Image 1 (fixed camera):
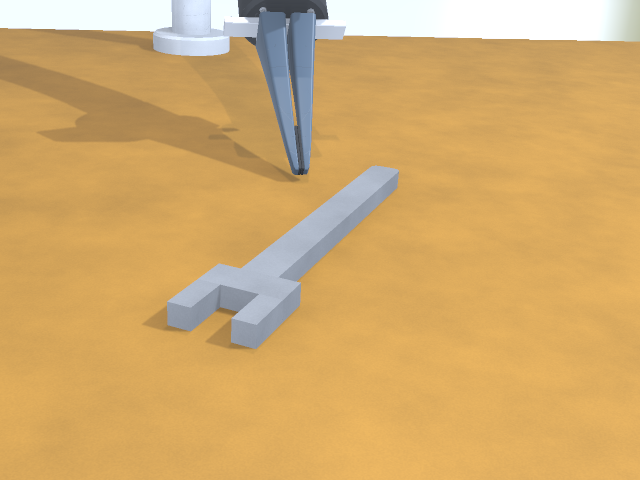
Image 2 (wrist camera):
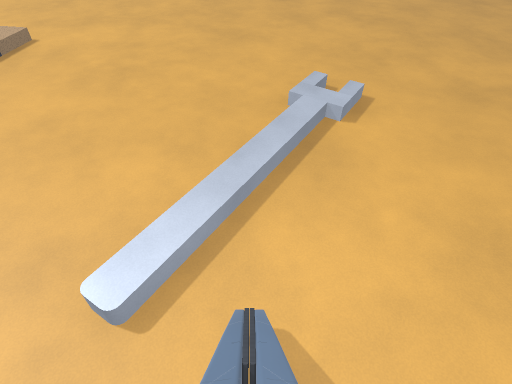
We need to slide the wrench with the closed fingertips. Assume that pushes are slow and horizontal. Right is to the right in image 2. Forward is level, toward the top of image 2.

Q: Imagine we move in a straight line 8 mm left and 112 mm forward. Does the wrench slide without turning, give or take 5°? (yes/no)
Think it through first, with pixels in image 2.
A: The push goes from [249, 318] to [238, 140].
In image 2, it goes mostly up.
The center of mass is at [271, 145].
The push's line passes left of the center of mass.
Pushing up, left of the center of mass, turns it clockwise.
Answer: no

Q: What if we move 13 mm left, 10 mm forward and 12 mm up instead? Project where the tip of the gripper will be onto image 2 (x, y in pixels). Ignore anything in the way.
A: [212, 274]
